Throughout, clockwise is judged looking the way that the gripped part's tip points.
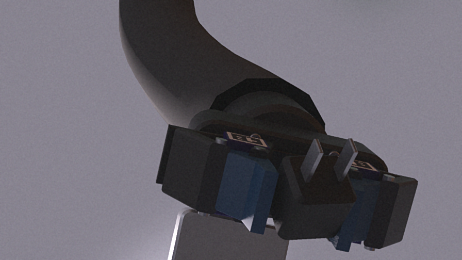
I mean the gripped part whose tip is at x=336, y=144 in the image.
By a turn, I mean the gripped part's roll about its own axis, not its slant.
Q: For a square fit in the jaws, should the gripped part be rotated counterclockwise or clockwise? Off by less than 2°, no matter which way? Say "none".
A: Counterclockwise
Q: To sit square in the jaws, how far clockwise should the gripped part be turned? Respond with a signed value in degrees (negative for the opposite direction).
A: -17
